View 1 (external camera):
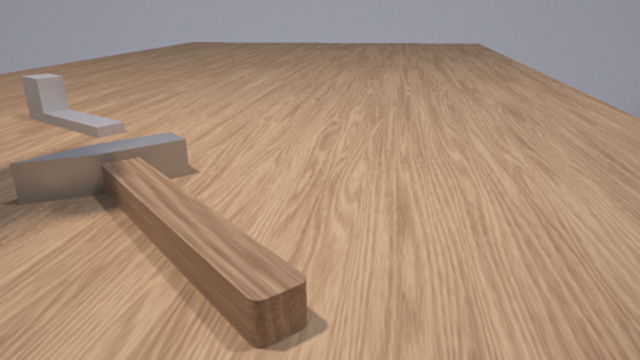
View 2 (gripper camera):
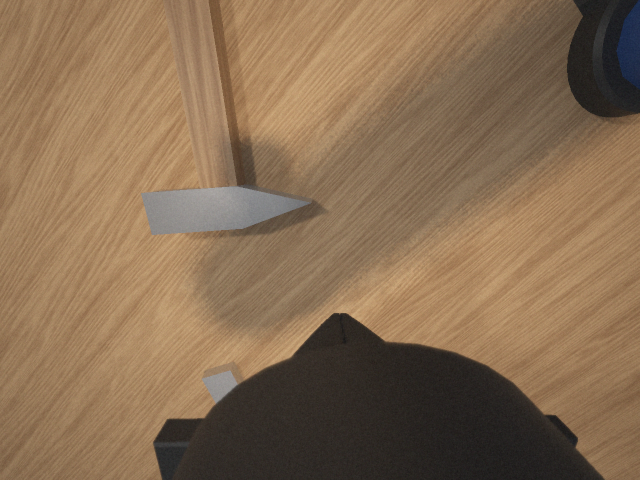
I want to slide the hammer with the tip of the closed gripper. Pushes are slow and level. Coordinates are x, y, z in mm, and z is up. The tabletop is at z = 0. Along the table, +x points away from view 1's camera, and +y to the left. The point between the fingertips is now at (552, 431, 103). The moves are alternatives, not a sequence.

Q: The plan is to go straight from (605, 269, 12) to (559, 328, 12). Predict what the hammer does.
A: It slides along with almost no turn.

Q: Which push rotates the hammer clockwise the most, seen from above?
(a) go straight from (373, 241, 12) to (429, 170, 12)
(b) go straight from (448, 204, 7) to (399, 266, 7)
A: (b)

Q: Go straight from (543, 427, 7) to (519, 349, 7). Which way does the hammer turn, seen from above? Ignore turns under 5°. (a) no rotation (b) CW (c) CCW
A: c
